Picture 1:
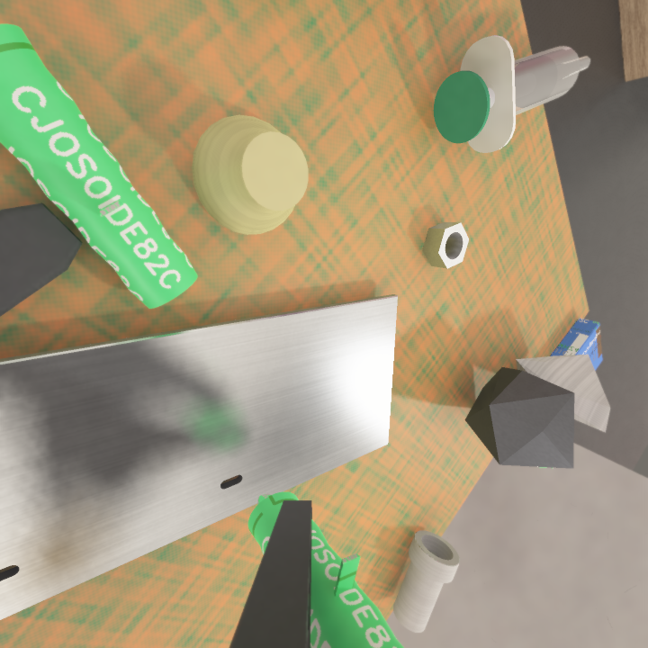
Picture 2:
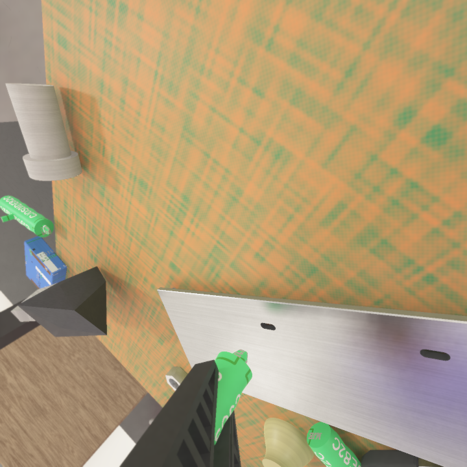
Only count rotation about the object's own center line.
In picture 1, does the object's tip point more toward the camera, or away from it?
Away
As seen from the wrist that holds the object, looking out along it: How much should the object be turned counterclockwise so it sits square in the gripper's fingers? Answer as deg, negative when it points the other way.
13
